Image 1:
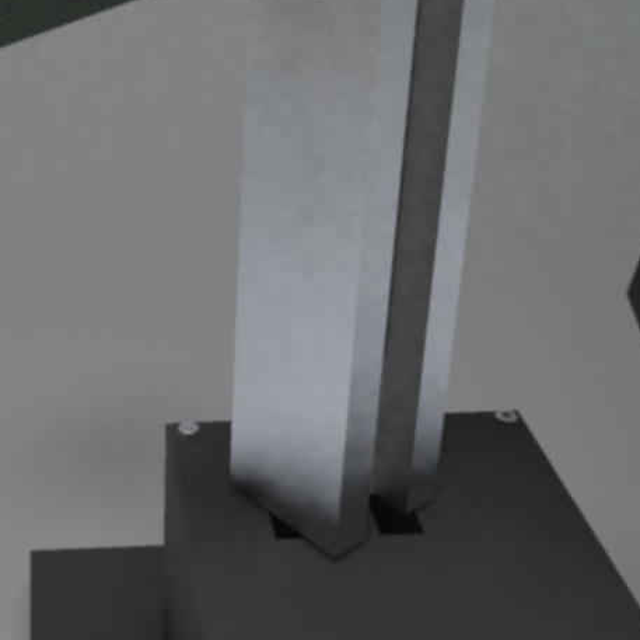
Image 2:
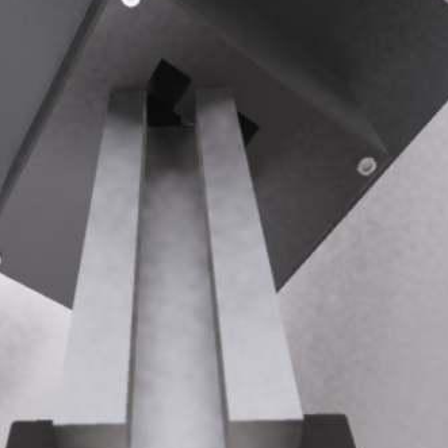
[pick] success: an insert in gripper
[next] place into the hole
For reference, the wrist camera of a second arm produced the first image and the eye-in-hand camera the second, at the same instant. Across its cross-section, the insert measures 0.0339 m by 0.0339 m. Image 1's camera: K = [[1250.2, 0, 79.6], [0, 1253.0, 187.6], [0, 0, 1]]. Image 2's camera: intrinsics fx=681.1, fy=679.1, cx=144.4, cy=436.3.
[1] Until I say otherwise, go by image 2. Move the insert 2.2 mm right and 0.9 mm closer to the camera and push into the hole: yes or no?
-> No. Turn the insert 35° clockwise, as seen from its tail end. Then make that move, and guide it straight in.
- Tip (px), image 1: [330, 489]
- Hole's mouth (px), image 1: [333, 489]
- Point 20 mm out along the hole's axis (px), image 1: [339, 419]
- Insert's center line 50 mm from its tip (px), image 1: [345, 307]
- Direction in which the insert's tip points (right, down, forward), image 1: [0.02, 0.91, 0.41]
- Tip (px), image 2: [171, 150]
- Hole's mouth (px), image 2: [178, 145]
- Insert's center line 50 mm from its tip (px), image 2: [173, 230]
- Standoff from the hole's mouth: 1.5 mm
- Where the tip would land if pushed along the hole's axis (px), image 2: [171, 148]
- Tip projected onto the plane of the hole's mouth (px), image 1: [330, 494]
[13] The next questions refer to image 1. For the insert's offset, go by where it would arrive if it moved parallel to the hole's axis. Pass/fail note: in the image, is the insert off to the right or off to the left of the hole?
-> Off to the left
